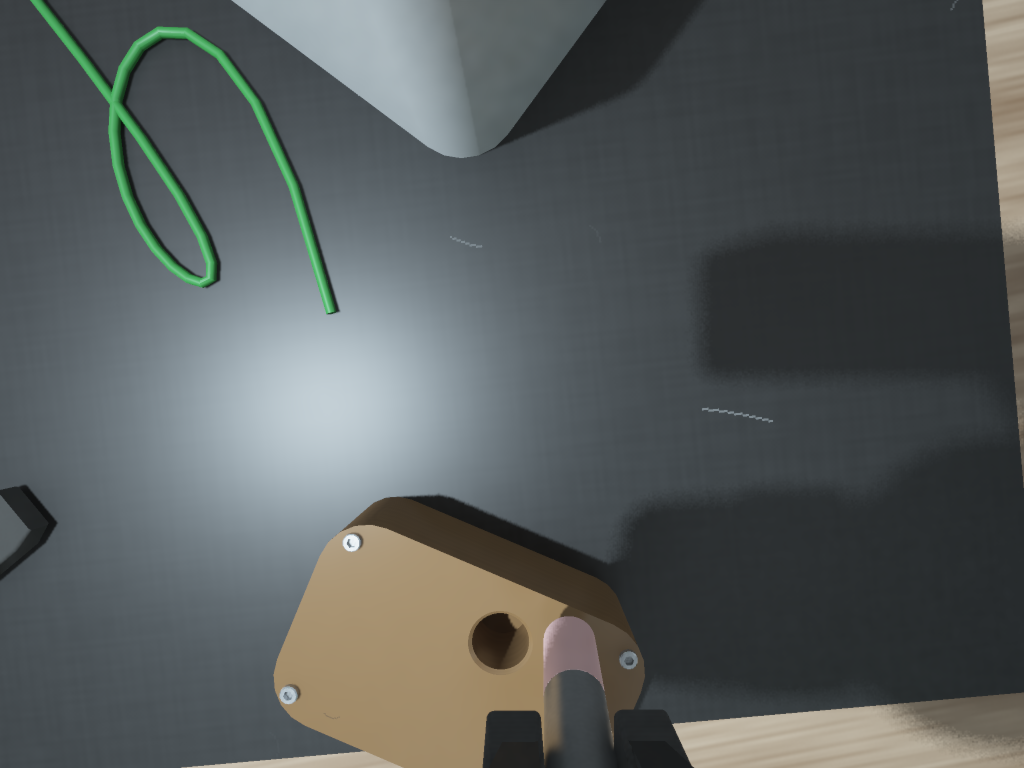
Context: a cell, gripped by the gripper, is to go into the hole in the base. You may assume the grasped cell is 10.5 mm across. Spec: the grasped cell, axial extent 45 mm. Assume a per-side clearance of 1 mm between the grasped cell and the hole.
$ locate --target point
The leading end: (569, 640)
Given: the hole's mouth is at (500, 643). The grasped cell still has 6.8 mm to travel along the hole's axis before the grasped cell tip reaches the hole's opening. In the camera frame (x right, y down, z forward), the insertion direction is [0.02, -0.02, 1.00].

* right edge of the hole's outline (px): (529, 642)
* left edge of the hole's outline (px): (471, 644)
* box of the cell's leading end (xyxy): [544, 616, 594, 663]
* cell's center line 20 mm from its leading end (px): (575, 704)
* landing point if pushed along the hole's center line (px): (566, 624)
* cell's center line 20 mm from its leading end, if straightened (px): (579, 699)
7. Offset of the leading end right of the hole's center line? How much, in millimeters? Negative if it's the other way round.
14.5
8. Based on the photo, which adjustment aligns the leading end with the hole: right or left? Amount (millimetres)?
14.5 mm left
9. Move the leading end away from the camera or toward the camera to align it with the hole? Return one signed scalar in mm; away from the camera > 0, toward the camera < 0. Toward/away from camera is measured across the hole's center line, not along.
3.6
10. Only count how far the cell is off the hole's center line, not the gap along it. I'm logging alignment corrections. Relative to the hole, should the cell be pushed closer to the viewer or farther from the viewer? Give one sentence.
It should be pushed farther from the viewer.
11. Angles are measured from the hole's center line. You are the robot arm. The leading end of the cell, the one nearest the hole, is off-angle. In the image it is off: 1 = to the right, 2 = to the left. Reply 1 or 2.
1
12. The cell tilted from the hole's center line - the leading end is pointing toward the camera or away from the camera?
toward
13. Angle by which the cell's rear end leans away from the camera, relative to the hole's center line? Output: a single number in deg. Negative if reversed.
2
